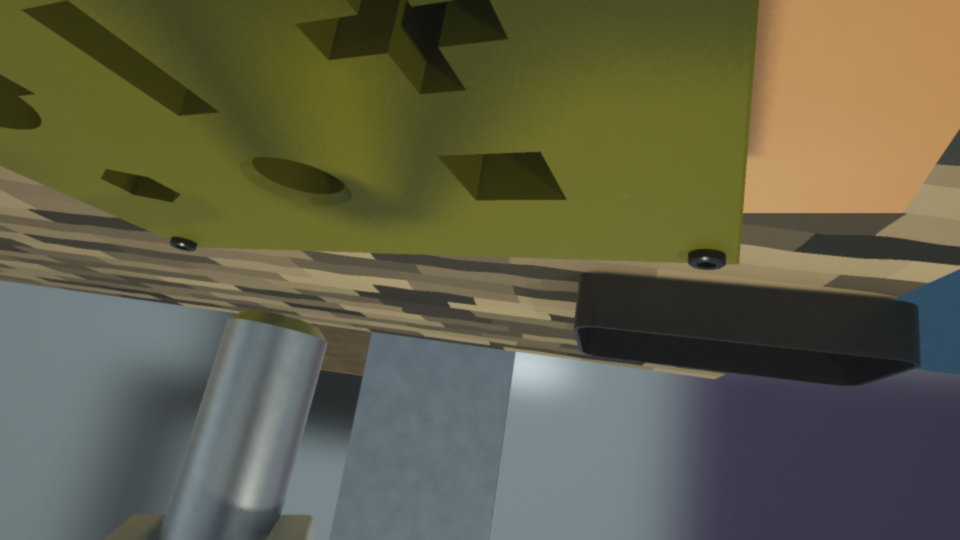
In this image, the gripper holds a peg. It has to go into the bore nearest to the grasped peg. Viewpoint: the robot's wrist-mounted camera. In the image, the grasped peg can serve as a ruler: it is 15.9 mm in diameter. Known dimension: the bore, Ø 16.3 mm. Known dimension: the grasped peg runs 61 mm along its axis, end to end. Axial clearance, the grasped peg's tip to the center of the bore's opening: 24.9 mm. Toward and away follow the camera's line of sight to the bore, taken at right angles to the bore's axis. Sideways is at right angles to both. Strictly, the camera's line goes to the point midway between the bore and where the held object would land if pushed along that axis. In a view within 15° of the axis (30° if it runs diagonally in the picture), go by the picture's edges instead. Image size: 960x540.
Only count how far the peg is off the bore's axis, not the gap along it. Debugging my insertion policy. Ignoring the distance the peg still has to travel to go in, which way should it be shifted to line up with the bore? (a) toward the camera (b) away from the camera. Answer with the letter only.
b
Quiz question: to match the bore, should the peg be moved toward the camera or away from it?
Away from it
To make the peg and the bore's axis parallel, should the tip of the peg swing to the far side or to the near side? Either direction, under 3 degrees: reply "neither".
neither
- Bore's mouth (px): [297, 183]
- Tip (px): [282, 319]
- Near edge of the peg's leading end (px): [283, 315]
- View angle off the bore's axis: 70 degrees
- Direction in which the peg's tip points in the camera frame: [0.20, -0.95, 0.26]
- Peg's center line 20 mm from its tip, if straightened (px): [250, 446]
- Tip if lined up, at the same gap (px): [262, 319]
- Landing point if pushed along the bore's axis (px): [316, 180]
